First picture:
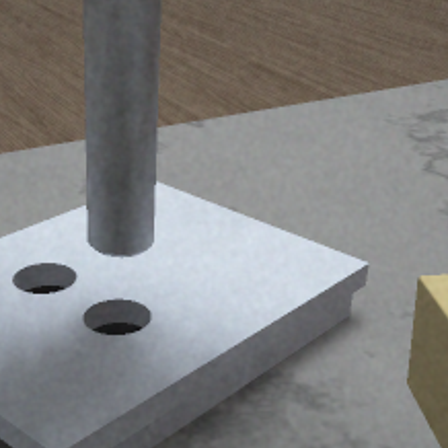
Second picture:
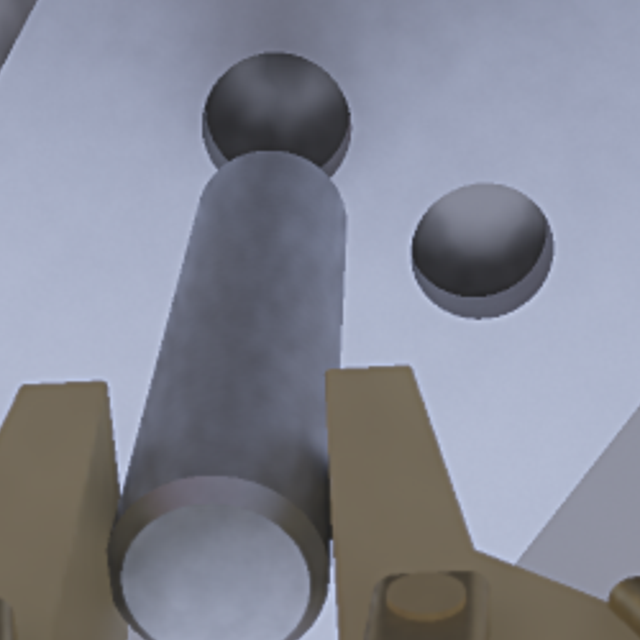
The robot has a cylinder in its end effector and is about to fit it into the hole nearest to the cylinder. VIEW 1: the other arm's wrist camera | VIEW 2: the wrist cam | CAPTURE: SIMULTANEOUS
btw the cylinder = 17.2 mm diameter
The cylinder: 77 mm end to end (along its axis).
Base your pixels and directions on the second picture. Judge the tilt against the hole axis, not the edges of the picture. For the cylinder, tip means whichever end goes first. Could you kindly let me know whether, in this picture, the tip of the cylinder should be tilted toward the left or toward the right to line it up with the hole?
The tip should be tilted toward the left.
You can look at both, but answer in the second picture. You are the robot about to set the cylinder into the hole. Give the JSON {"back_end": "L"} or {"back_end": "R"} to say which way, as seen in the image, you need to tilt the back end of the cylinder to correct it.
{"back_end": "R"}
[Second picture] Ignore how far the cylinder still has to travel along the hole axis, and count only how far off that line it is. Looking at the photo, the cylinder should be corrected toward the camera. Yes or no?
Yes
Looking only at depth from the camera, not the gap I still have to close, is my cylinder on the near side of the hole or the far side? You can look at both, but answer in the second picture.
It's on the far side.
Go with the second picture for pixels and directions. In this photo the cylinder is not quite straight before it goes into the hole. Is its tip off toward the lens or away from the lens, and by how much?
Toward the lens, 2°
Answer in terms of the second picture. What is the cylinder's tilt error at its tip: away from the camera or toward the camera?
The tip is off by 2° toward the camera.
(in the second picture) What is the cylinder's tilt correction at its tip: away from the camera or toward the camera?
The tip needs 2° away from the camera.
